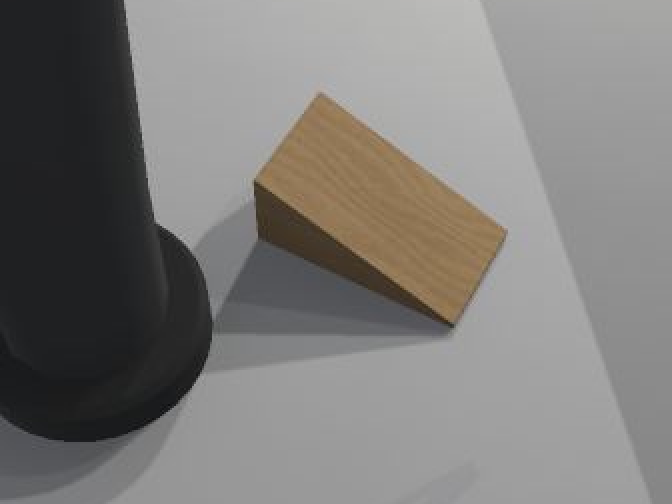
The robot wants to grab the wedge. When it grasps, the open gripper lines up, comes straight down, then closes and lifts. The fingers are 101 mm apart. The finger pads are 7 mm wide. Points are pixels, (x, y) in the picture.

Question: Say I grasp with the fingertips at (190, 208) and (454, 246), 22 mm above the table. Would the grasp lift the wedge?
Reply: No.
